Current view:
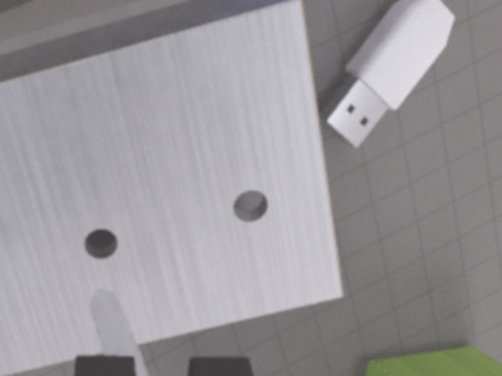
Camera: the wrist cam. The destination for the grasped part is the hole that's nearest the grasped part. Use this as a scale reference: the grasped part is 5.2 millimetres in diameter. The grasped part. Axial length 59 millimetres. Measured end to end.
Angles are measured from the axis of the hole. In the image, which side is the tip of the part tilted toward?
Left
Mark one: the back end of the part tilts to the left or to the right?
right
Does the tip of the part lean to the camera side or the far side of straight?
It leans to the camera side, by 2°.
